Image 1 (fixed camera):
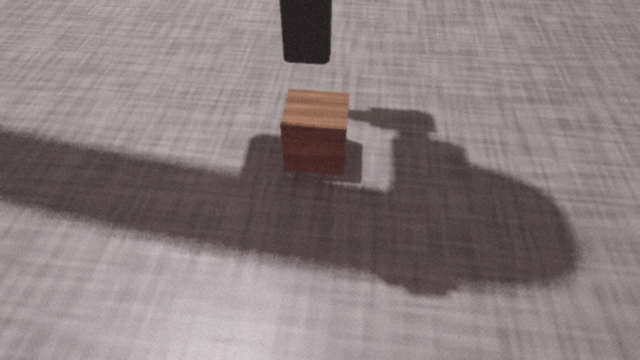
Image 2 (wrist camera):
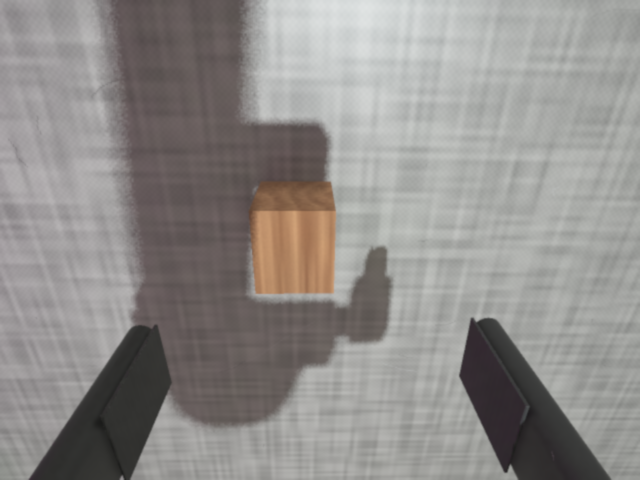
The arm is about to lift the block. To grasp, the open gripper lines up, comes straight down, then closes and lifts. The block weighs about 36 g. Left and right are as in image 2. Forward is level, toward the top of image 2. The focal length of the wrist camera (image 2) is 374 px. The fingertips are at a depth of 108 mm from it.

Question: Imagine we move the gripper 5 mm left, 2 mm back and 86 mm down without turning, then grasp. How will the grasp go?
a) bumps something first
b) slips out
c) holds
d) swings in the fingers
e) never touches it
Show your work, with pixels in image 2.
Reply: Open fingertips: [216, 233] and [389, 230]
Their height above the table: 17 mm
Way in: clear.
The fingers overlap it by 25 mm from their tips.
Width at the pads: 36 mm
Once gripped, the pads press on it head-on.
Weight: about 36 g
Center of mass: [295, 234], 1 mm horizontally from the middle of where it's gripped
The pads can hold that.
Answer: c

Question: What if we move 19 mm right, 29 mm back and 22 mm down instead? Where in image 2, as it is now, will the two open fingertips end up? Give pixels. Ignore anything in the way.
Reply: [251, 370] and [480, 365]

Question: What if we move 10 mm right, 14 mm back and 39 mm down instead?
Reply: [230, 311] and [446, 307]

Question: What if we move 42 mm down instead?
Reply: [203, 277] and [424, 273]
